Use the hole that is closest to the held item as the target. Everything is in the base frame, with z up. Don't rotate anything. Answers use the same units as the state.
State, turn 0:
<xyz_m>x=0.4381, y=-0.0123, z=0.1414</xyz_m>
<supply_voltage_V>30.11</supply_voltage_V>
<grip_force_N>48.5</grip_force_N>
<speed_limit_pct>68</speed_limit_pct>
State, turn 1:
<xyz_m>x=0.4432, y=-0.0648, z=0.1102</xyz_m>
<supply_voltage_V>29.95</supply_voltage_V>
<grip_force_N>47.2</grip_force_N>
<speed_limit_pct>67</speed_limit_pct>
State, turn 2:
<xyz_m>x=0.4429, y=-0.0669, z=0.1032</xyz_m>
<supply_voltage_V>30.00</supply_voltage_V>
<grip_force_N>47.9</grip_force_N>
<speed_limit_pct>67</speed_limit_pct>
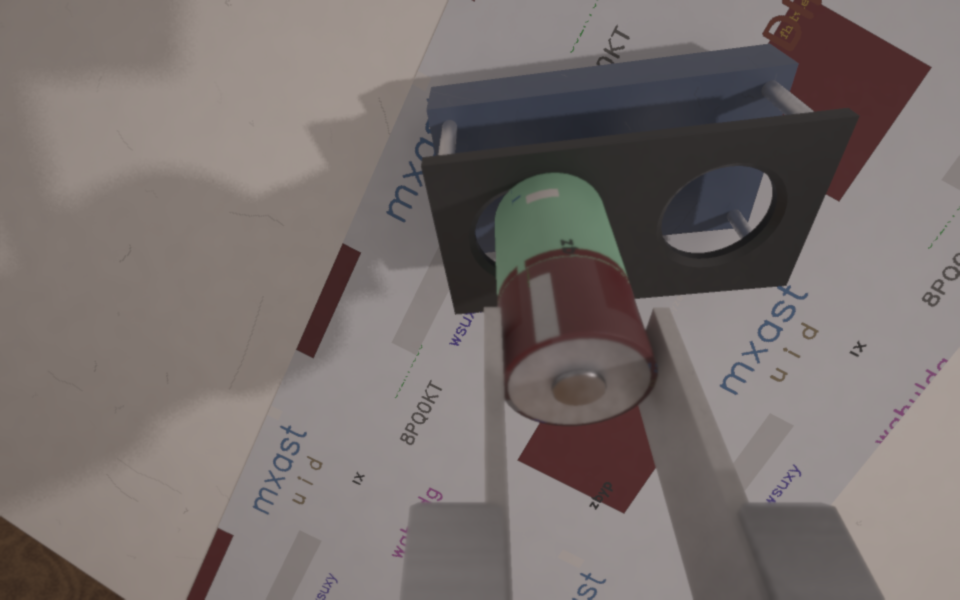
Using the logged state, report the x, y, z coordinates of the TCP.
x=0.4429, y=-0.0669, z=0.1032
